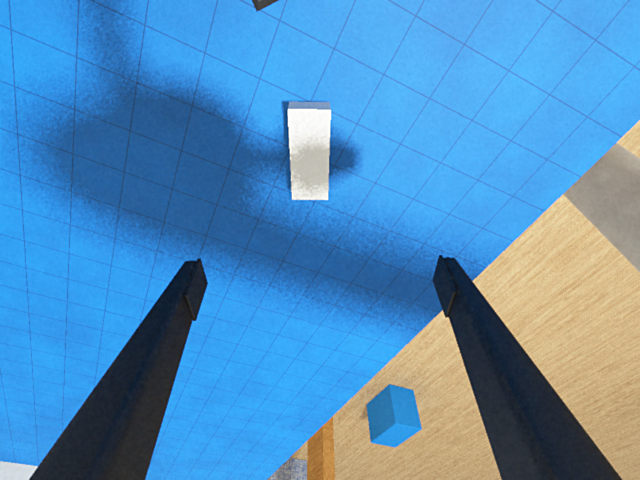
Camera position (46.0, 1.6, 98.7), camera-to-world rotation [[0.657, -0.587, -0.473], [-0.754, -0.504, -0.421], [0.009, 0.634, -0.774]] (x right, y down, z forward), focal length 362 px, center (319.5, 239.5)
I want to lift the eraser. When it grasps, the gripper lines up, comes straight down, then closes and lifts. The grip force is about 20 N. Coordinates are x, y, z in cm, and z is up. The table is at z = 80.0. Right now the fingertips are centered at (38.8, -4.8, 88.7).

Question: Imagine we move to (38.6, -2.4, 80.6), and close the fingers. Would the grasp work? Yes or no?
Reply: Yes

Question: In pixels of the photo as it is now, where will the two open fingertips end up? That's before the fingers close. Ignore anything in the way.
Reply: (198, 143) and (364, 141)

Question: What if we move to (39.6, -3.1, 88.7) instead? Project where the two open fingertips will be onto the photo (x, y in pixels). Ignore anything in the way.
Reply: (173, 237) and (422, 233)

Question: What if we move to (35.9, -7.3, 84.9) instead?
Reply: (236, 272) and (402, 270)

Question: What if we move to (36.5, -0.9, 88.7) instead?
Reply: (77, 256) and (317, 253)

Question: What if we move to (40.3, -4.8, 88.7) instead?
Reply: (225, 248) and (467, 245)

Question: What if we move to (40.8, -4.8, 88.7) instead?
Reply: (231, 241) and (478, 238)

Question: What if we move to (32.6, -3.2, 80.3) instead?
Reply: (162, 218) and (303, 216)

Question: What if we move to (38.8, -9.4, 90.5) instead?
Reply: (296, 356) and (518, 353)

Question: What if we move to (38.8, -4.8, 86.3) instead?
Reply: (218, 230) and (420, 228)
